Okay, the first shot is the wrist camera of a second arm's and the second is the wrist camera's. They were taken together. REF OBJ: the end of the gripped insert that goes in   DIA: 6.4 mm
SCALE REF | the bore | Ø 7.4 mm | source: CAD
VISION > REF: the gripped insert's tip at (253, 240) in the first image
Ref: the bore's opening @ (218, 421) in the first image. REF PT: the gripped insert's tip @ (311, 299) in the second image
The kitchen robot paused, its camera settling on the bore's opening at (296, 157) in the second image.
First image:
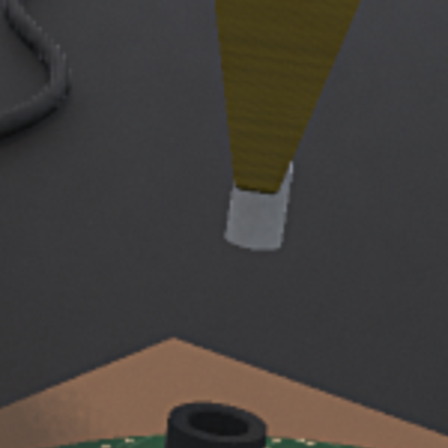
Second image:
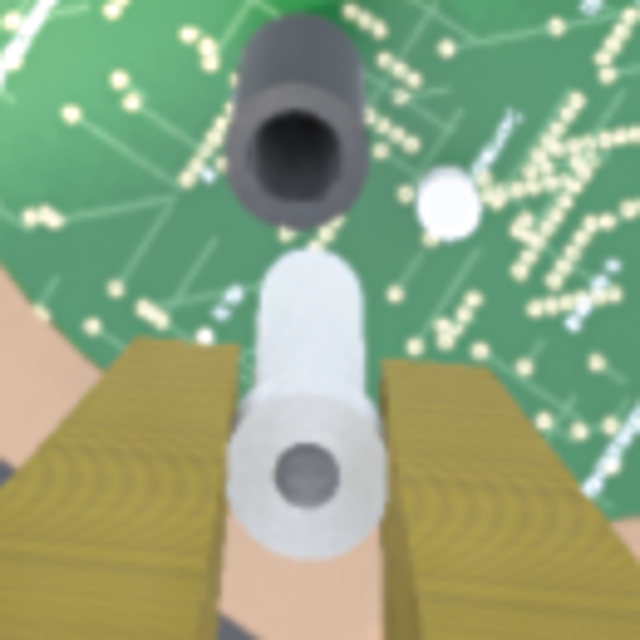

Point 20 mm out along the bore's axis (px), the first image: (242, 258)
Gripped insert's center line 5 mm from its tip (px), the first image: (259, 198)
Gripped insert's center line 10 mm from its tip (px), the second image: (309, 393)
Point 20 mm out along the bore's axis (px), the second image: (289, 289)
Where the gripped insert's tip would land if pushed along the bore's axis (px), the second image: (314, 147)
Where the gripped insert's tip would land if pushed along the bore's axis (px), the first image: (225, 427)
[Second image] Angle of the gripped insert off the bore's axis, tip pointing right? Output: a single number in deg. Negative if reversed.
0
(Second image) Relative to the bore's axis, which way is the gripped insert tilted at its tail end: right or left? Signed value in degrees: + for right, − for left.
0
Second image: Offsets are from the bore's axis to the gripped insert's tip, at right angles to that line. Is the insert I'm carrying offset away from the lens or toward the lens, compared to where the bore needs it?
It's offset toward the lens.
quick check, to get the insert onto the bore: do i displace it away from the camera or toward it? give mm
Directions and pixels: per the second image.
away from the camera, 1 mm
